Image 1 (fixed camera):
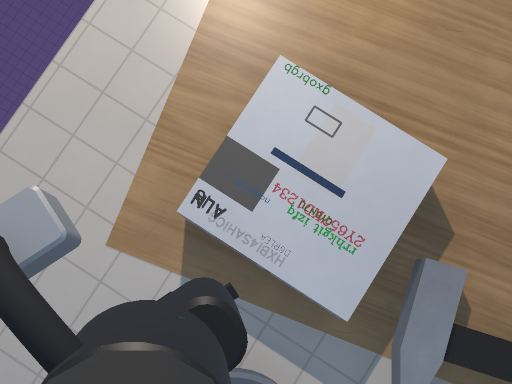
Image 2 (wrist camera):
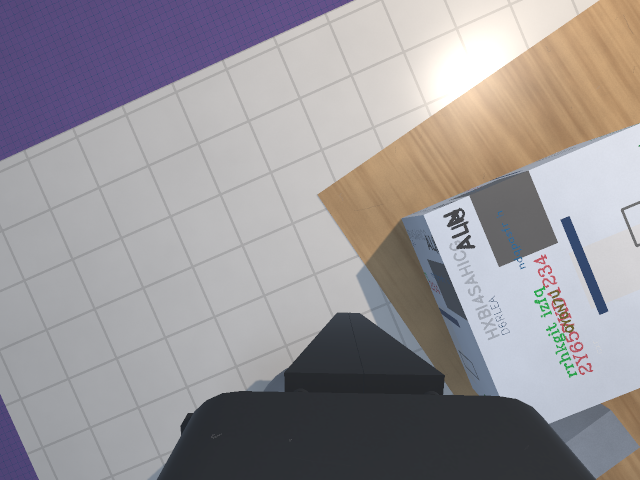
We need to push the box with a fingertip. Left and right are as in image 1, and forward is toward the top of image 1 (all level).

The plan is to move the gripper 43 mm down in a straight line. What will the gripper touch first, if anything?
Nothing
